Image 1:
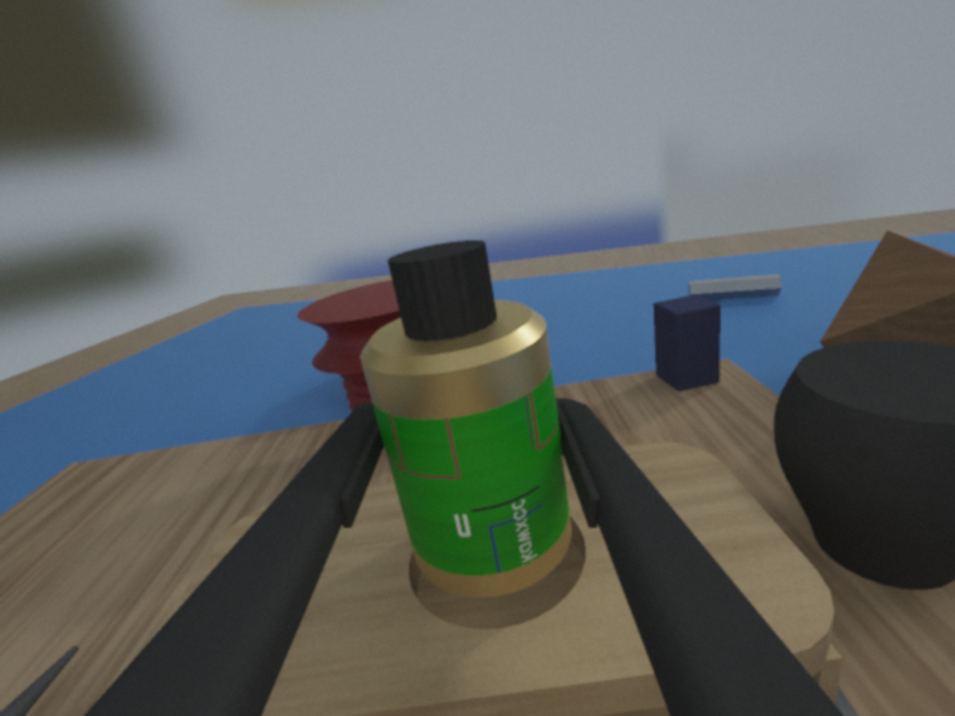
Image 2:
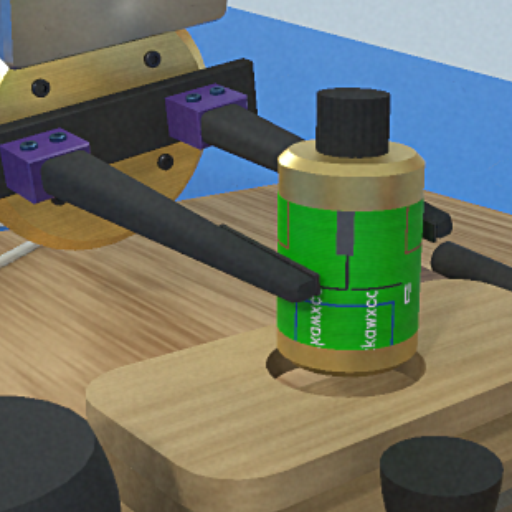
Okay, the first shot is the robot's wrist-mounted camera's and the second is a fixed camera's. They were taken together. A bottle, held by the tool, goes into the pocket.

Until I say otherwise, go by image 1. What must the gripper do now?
It's lined up and straight, so guide it straight in.
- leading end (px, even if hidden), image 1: x=493, y=540
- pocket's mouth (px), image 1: x=495, y=550
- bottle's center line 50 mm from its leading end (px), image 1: x=444, y=293
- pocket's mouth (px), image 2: x=346, y=363
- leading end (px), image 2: x=346, y=351
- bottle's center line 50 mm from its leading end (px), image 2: x=352, y=125
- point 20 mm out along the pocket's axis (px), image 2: x=348, y=275
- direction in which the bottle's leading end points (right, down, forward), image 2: [-0.03, 0.97, 0.23]
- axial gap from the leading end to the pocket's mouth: 3 mm
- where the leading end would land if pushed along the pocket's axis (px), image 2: x=346, y=363
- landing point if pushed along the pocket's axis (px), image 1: x=495, y=550
